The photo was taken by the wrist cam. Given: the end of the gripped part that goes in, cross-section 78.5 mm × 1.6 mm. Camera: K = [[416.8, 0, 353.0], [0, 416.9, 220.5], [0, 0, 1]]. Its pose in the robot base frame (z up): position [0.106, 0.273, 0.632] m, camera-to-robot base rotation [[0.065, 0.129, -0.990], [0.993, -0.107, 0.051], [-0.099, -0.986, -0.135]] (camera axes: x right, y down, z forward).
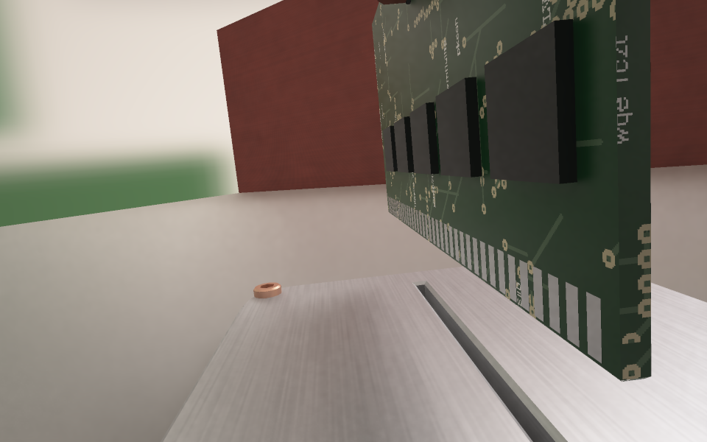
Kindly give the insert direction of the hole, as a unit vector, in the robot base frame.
[0.00, 0.00, -1.00]

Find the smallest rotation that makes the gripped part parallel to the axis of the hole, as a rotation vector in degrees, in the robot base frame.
[0, 0, 0]

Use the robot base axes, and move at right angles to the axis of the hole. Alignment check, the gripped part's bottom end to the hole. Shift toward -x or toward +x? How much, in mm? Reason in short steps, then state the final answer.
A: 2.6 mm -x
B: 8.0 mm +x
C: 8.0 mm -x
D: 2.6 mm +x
Move to the right ≈ 5.9 mm, along [0.29, 0.96, 0.00]
Move away from the viewer ≈ -6.5 mm, along [-0.96, 0.29, 0.00]
x: 5.9 × 0.29 + -6.5 × -0.96 = 8.0 mm
Answer: B

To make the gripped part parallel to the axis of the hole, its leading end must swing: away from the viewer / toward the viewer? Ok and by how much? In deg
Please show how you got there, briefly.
If it were straight, the gripped part would be seen about 78° from end-on
It's seen about 78° from end-on
Its top leans 78 - 78 = 0°
Answer: 0°

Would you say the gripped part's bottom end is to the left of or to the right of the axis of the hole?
left

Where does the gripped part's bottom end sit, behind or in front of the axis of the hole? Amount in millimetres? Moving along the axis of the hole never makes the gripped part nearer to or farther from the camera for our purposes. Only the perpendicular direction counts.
behind, 6.5 mm

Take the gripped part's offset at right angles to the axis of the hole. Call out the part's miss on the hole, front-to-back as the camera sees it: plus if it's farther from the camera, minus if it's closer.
+6.5 mm

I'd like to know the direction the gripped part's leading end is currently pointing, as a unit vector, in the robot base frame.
[0.00, 0.00, -1.00]
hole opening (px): [487, 365]
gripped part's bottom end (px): [434, 242]
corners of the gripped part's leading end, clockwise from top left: [389, 213], [396, 212], [626, 364], [598, 367]
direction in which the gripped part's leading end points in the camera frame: [0.10, 0.99, 0.14]

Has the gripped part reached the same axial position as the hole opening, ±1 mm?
no
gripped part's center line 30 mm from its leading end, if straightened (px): [418, 21]
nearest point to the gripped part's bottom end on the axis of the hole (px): [480, 250]
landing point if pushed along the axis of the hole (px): [442, 343]
